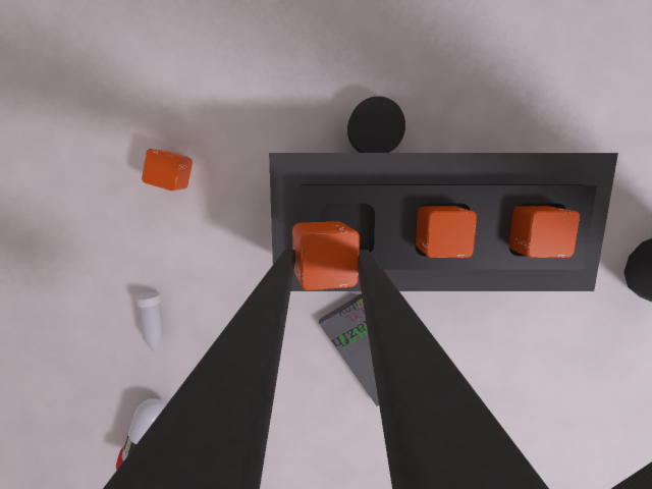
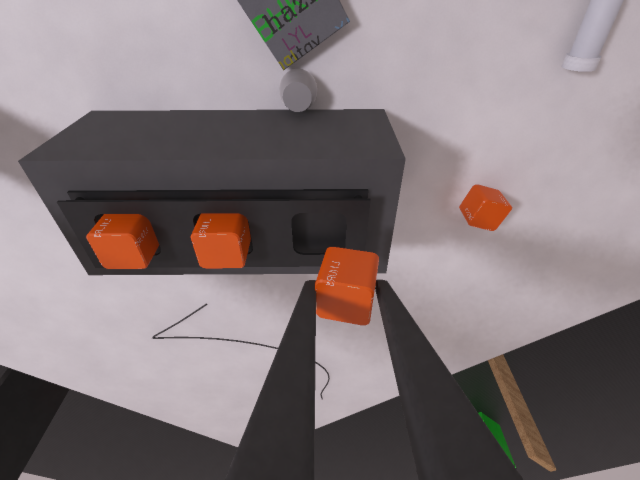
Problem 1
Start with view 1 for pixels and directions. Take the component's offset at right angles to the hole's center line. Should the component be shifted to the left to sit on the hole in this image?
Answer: No

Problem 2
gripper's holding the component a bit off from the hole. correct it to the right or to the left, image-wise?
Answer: to the right

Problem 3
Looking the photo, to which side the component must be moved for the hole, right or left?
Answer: Right

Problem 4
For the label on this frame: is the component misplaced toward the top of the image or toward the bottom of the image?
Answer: Bottom

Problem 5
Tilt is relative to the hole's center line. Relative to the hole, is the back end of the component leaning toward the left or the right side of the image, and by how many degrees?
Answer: Toward the right side, 13 degrees

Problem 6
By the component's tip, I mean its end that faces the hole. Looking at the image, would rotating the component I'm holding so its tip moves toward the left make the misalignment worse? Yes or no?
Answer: Yes

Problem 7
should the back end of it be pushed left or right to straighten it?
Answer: left
